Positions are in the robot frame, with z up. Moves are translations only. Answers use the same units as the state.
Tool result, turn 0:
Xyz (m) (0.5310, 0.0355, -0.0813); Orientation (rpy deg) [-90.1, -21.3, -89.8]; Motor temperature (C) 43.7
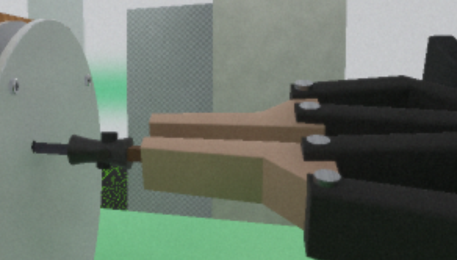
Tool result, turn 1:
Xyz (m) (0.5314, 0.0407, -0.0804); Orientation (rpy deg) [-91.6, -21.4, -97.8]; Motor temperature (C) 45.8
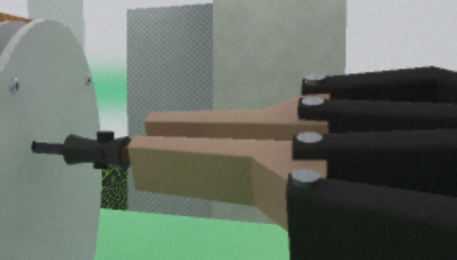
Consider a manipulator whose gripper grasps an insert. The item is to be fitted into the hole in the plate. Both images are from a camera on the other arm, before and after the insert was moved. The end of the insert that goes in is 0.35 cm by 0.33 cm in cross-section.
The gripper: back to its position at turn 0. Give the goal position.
(0.5310, 0.0355, -0.0813)
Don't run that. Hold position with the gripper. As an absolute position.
(0.5314, 0.0407, -0.0804)
